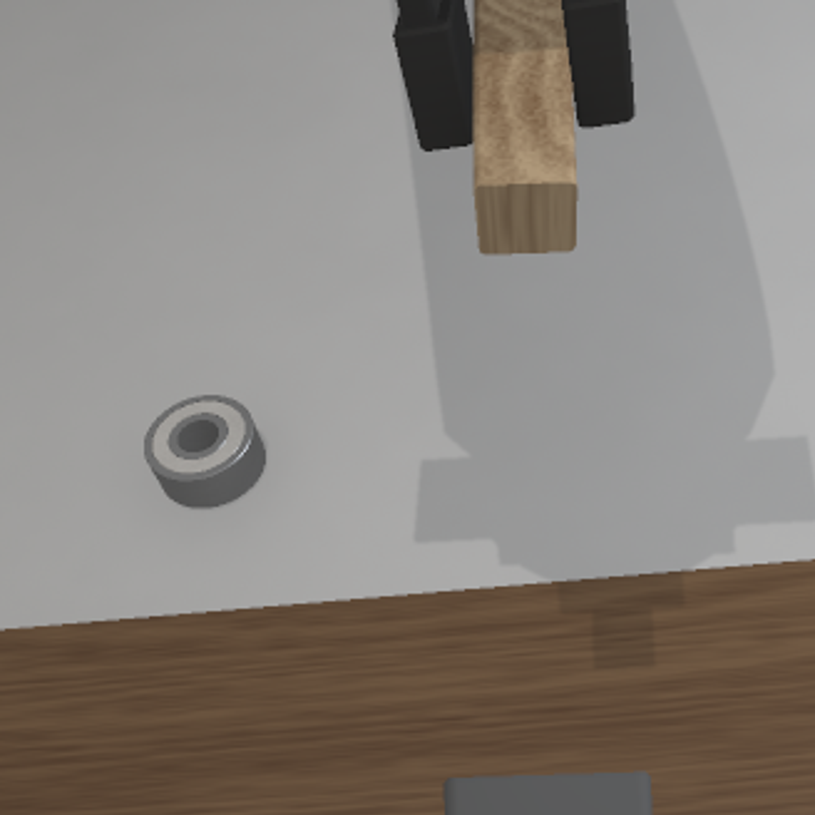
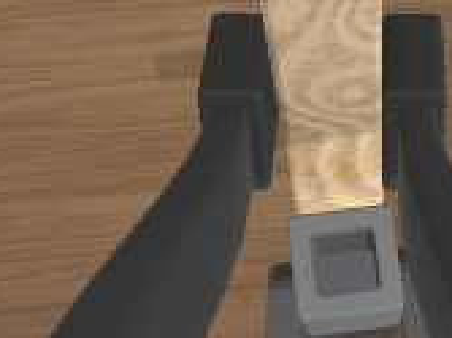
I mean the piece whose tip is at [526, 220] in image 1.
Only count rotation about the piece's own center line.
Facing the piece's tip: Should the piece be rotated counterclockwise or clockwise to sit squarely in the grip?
Counterclockwise
